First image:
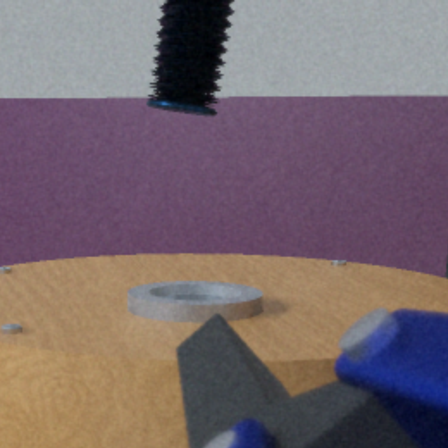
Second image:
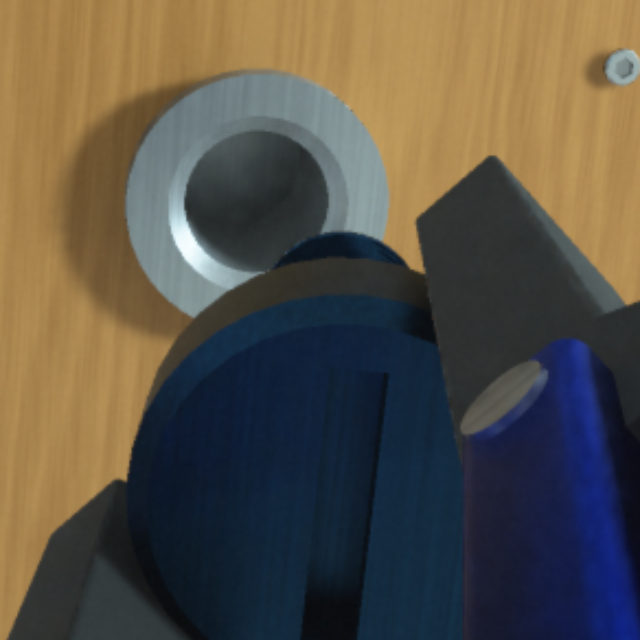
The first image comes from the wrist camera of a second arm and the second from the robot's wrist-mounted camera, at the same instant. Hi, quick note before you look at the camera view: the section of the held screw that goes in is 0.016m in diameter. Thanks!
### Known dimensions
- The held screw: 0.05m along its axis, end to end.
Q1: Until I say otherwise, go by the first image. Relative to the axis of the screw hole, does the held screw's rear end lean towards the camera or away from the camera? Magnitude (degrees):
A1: Away, 3 degrees
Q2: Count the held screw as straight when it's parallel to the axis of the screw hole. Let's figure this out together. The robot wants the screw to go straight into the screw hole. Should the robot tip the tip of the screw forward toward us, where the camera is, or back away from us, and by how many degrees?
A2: Back away from us, 3 degrees.
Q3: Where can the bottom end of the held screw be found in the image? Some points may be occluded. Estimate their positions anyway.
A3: (181, 111)
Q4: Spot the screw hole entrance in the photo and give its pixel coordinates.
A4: (195, 292)
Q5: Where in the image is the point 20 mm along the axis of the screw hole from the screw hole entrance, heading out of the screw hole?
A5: (196, 201)
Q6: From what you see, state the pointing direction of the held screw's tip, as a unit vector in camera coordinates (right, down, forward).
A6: [-0.14, 0.96, 0.26]
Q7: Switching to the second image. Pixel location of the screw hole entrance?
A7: (258, 206)
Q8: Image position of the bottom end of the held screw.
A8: (340, 308)
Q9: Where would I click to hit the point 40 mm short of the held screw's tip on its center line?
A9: (342, 461)
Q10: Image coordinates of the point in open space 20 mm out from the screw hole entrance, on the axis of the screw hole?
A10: (279, 249)
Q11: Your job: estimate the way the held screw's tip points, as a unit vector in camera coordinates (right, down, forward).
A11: [0.02, -0.31, 0.95]
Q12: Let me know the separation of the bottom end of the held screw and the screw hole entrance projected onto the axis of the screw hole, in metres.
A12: 0.0390 m
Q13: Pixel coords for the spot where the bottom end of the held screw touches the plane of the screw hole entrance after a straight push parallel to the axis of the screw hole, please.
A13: (289, 214)
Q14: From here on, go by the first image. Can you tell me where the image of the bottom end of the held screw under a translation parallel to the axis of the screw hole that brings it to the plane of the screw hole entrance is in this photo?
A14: (178, 291)
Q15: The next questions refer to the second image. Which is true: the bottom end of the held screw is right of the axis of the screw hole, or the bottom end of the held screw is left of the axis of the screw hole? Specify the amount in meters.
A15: Right, 0.0035 m
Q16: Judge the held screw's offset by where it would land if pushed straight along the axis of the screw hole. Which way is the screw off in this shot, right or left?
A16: It's off to the right.
